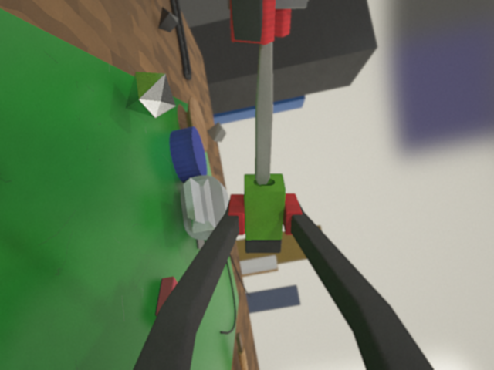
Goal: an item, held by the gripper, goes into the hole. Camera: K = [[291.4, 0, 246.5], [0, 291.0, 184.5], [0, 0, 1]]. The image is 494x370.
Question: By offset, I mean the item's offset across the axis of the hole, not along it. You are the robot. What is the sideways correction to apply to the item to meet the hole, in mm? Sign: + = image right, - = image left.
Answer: +1 mm
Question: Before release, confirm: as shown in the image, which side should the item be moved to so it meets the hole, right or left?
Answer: Right
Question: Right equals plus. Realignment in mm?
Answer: 1 mm
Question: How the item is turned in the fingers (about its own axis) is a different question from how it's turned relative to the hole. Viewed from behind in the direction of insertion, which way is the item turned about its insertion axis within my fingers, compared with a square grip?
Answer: Anticlockwise
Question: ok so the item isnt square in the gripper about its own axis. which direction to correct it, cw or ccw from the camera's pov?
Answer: cw
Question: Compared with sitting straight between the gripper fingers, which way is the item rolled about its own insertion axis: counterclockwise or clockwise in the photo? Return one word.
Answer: counterclockwise
